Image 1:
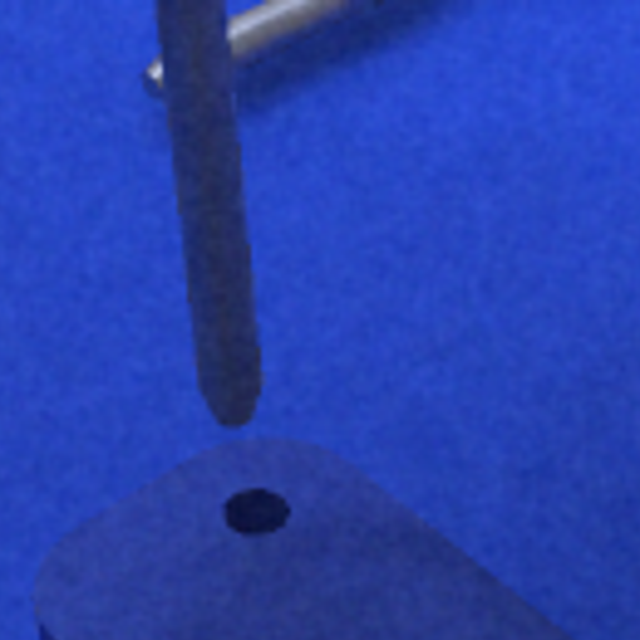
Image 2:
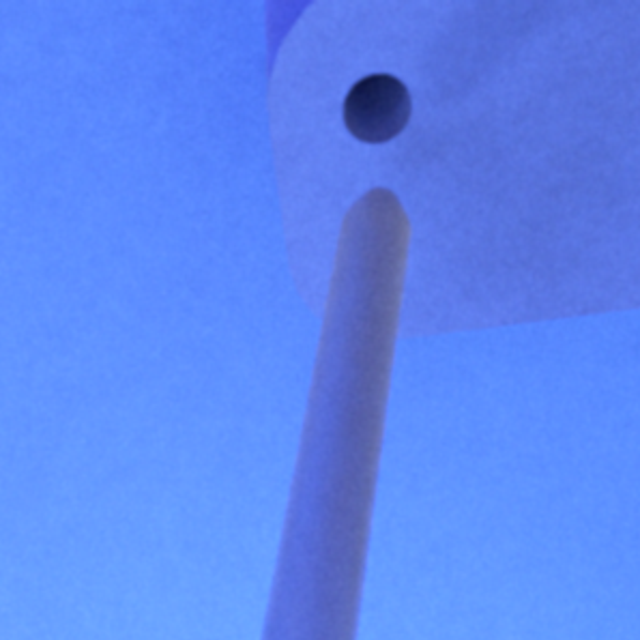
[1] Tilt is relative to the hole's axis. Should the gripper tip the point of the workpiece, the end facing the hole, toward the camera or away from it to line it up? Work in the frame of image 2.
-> Toward the camera
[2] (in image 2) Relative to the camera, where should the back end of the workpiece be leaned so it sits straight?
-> Away from the camera
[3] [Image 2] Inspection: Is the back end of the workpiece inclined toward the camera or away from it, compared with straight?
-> The back end is inclined 5° toward the camera.
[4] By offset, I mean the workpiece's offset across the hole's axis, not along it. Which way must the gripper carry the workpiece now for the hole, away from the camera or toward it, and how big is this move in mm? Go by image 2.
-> Toward the camera, 1.2 mm.
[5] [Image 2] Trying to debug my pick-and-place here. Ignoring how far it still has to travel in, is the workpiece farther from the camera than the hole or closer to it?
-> Farther
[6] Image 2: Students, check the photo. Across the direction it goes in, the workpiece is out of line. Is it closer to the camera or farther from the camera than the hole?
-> Farther
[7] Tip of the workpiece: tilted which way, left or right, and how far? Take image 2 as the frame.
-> 8° to the right
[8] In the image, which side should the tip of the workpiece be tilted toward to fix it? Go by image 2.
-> Left
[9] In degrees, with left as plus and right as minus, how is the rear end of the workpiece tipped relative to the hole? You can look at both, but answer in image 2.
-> +8°
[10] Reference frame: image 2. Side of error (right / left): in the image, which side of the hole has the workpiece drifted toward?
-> Left
